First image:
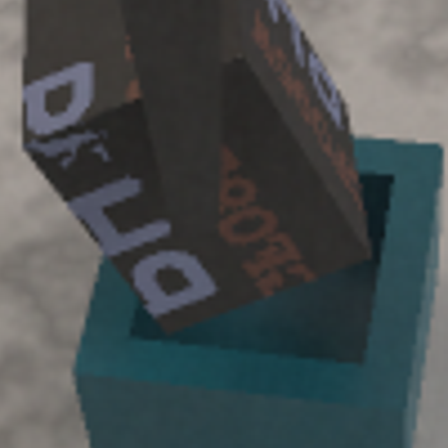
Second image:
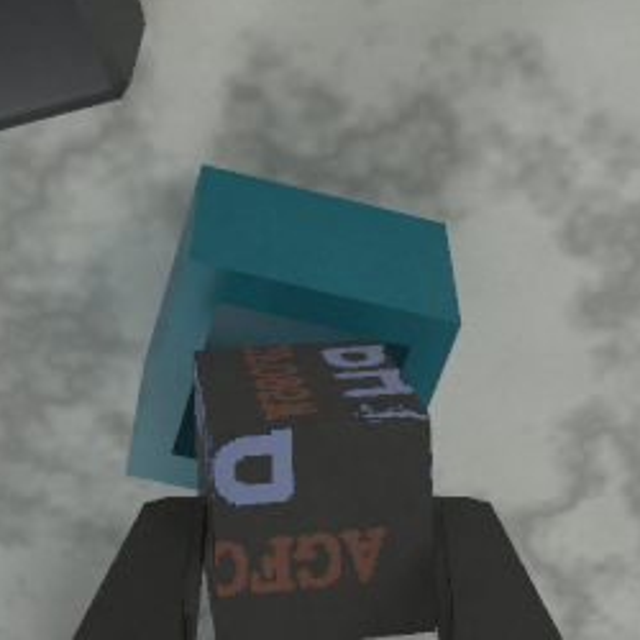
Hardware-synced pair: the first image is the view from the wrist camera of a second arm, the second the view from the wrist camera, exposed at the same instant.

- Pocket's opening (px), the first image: (264, 254)
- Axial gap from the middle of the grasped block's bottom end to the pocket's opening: 7.0 mm
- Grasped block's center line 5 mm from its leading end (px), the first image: (239, 188)
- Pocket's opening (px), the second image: (288, 401)
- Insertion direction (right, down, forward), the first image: [-0.04, 0.57, 0.82]
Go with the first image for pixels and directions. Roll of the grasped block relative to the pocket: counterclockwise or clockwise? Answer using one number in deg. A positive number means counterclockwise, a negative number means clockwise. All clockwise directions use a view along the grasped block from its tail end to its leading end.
16
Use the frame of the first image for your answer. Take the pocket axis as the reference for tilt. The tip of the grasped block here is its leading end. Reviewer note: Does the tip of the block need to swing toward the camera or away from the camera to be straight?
The tip needs to swing 8° away from the camera.
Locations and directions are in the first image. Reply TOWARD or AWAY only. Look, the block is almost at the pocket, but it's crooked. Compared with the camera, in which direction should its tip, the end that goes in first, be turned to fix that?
AWAY
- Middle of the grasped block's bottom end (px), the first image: (259, 217)
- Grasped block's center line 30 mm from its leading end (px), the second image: (323, 530)
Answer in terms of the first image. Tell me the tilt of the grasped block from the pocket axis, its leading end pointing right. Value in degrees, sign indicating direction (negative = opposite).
22
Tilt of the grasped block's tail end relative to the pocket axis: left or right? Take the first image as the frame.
Left
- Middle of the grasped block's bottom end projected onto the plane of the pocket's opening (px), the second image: (289, 399)
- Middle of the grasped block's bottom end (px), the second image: (288, 435)
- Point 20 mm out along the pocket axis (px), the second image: (286, 511)
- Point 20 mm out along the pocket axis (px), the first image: (256, 142)
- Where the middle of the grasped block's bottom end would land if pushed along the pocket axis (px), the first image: (262, 254)
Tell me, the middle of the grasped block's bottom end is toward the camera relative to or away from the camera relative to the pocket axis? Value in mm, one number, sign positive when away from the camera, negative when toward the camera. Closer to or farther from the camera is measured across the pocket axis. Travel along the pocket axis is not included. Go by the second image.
-0.3
